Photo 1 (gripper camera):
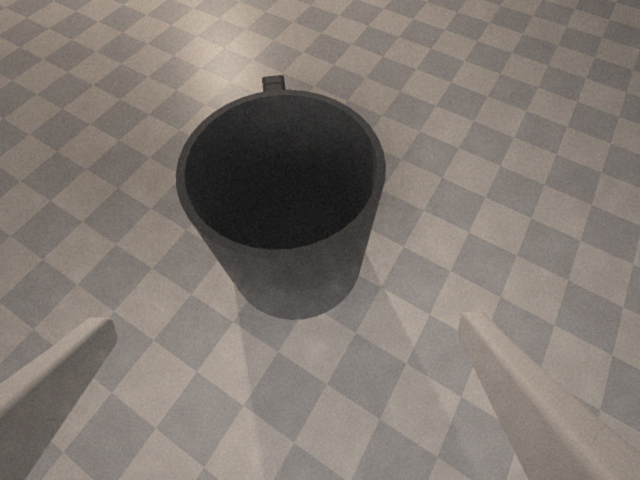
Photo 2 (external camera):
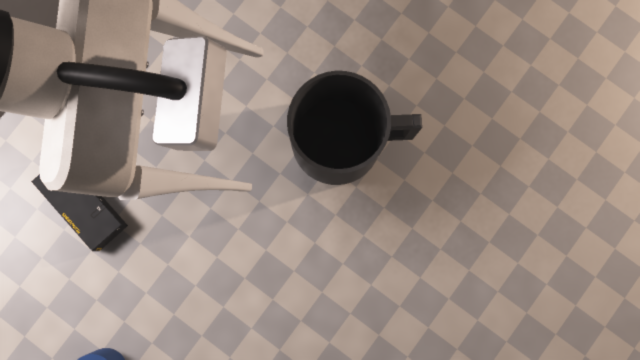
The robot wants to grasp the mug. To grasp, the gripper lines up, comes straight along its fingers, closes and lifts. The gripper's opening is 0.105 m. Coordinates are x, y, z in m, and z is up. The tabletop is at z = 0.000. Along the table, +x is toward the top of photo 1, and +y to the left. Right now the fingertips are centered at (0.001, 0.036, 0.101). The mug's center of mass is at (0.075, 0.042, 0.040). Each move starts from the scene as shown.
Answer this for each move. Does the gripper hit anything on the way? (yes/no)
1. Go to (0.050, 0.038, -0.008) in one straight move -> yes
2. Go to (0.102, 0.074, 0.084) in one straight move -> yes
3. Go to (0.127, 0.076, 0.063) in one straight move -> yes
